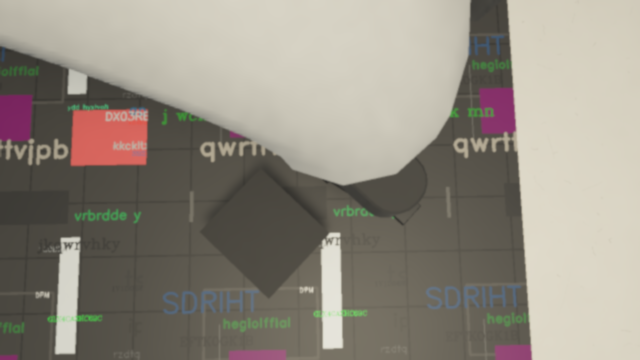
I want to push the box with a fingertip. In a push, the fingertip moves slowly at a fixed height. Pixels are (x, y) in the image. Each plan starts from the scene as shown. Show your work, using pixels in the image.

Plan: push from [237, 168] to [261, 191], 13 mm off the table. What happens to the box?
Center of mass: [267, 233]
Looking along the push, its line passes 19 mm left of the center of mass.
Pushing on the left turns it clockwise.
Answer: It slides, and turns clockwise by about 10° (seen from above).

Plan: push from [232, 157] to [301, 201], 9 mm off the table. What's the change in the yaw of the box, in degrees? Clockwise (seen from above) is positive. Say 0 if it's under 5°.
Center of mass: [267, 233]
Looking along the push, its line passes 33 mm left of the center of mass.
Pushing on the left turns it clockwise.
Answer: 45

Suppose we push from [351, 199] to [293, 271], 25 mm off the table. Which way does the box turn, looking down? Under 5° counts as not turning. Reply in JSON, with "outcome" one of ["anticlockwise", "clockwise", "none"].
Center of mass: [267, 233]
Looking along the push, its line passes 31 mm left of the center of mass.
Pushing on the left turns it clockwise.
Answer: {"outcome": "clockwise"}
